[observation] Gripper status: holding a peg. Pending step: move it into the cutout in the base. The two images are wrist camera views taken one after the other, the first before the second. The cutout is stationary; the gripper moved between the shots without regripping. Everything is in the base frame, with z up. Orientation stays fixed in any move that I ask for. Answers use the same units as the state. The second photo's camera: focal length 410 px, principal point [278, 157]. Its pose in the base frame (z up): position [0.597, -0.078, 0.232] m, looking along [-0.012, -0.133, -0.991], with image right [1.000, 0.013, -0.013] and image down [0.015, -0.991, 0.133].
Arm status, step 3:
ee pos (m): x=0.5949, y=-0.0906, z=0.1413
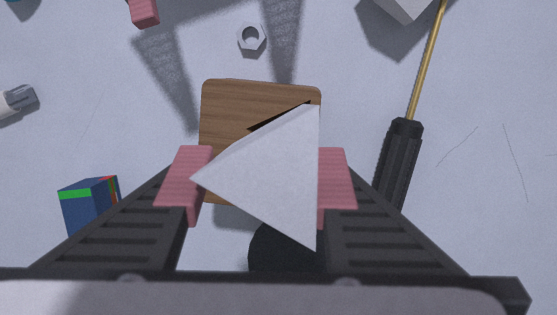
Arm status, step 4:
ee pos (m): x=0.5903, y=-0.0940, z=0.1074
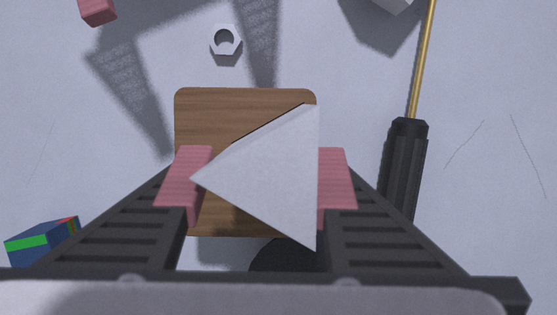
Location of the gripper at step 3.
x=0.5949, y=-0.0906, z=0.1413
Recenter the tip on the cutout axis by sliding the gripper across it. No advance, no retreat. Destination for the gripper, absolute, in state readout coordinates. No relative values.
x=0.5903, y=-0.0944, z=0.1074
